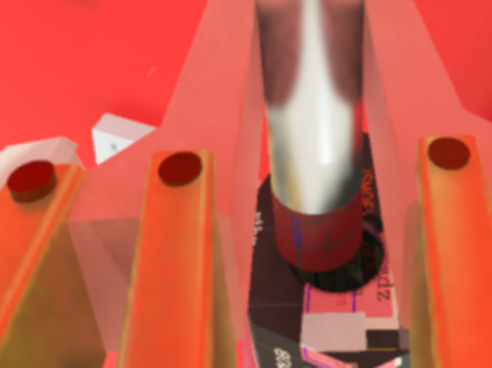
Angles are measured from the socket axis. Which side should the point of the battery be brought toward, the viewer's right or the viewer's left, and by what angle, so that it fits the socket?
The viewer's right, 3°

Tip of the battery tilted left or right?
Left

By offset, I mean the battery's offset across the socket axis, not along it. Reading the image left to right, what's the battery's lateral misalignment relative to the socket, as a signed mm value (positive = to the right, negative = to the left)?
-3.9 mm

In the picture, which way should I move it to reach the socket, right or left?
right

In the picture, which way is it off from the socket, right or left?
left

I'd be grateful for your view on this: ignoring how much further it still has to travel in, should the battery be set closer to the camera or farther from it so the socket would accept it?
closer

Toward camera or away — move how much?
3.3 mm toward the camera.
